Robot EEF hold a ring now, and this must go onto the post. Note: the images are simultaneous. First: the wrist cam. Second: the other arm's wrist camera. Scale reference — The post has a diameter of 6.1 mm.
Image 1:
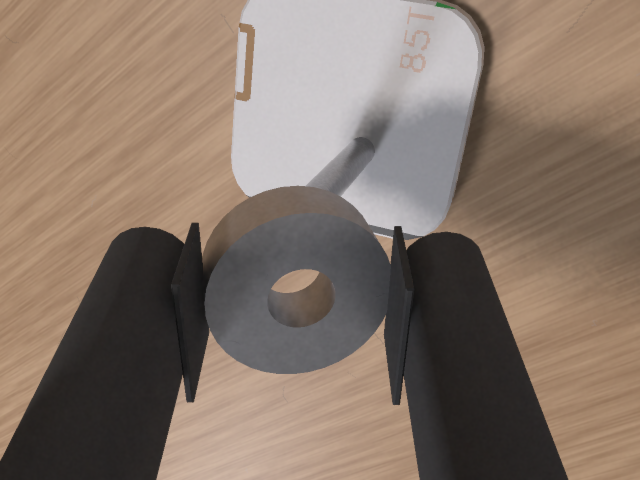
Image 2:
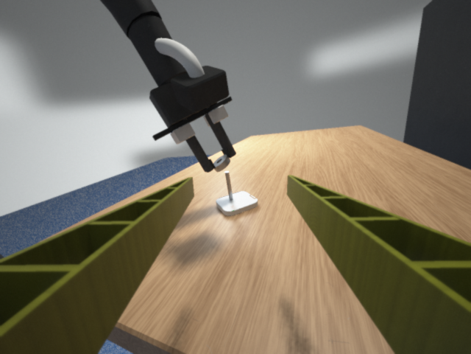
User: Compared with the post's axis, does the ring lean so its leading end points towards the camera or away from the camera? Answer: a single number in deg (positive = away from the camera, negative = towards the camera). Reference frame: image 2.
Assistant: 10
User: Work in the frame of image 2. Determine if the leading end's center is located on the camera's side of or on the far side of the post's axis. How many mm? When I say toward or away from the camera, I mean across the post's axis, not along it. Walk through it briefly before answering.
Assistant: Image 2: leading end at (223, 165), post at (226, 171)
Image 1: leading end at (290, 265), post at (295, 221)
Let g be the gap along the axis, d the offset away from image 2's camera, and s the offset to the right in image 2
s ≈ -3.6 mm
In image 2 it looks 9.8 mm out along the axis: 0.96 g + 0.28 d = 9.8
In image 1 it looks 5.4 mm out along the axis: 0.49 g + 0.85 d + 0.19 s = 5.4
Solving: g = 9.8 mm, d = 1.5 mm
=> Far side, 1.5 mm
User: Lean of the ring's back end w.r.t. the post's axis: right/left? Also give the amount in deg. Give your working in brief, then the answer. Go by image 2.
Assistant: Leading end at (223, 165)
10 mm back along its center line: (218, 160)
If it were straight, that would be at (222, 158)
The difference has a component of 3.5 px left
At about 0.72 px/mm, that's 3.5 / 0.72 = 4.9 mm
Its back end leans asin(4.9 / 10) = 29° that way, so its leading end points right
=> Left, 29 degrees
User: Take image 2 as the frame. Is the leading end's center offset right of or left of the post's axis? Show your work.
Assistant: Leading end at (223, 165), post at (226, 171)
Gap along the axis ≈ 9.7 mm
Pushed straight on, it lands at (224, 172)
Its miss has a component of 2.5 px left
Scale that way ≈ 0.7 px/mm
Offset = 2.5 / 0.7 = 3.6 mm
=> Left
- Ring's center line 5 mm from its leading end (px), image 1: (296, 283)
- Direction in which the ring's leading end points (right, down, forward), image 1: [-0.22, -0.48, 0.85]
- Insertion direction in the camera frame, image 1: [0.29, -0.39, 0.87]
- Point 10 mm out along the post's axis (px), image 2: (225, 165)
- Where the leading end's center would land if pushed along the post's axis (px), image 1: (310, 240)
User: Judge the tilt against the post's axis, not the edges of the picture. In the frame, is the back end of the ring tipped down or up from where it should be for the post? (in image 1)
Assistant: down
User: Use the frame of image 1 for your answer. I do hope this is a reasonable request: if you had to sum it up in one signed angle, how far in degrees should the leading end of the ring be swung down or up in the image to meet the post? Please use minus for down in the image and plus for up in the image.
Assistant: -5°
